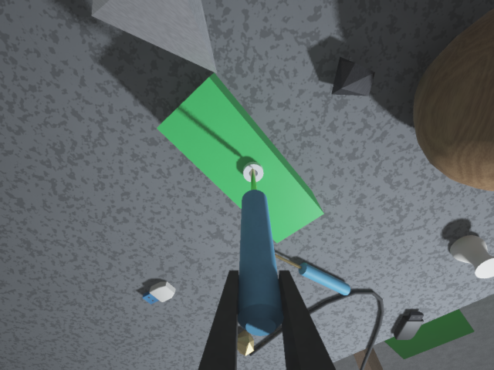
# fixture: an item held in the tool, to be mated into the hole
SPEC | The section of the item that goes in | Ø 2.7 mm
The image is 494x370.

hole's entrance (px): (253, 173)
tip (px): (252, 168)
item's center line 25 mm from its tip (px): (253, 189)
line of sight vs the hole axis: 26°
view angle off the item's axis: 24°
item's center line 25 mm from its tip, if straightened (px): (255, 190)
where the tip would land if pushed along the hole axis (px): (252, 167)

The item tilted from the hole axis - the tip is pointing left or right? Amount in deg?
2° right

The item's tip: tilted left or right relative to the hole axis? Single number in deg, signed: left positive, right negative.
-2

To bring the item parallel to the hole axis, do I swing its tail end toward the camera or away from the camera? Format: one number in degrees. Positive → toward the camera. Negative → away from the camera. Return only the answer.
-1

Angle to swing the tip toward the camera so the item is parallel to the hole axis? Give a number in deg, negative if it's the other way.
1

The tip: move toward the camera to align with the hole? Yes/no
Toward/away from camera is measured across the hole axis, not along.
no

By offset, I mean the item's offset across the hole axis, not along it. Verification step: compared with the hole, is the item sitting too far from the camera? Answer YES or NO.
NO
